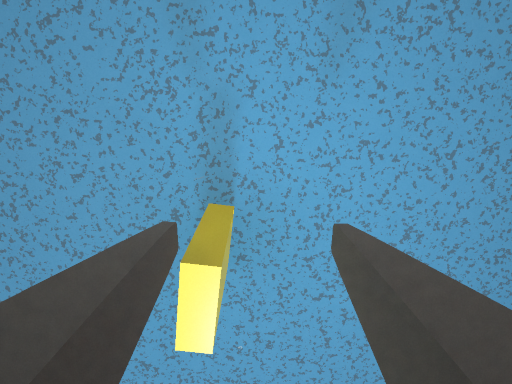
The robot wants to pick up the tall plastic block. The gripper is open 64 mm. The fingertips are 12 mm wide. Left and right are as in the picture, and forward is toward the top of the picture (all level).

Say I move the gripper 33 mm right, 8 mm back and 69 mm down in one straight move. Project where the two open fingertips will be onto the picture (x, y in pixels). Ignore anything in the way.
(257, 200) and (356, 202)

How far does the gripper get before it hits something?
About 15 mm

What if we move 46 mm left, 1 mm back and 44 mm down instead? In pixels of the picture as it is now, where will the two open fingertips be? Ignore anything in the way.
(115, 203) and (229, 204)

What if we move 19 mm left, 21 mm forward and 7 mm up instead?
(117, 191) and (288, 193)
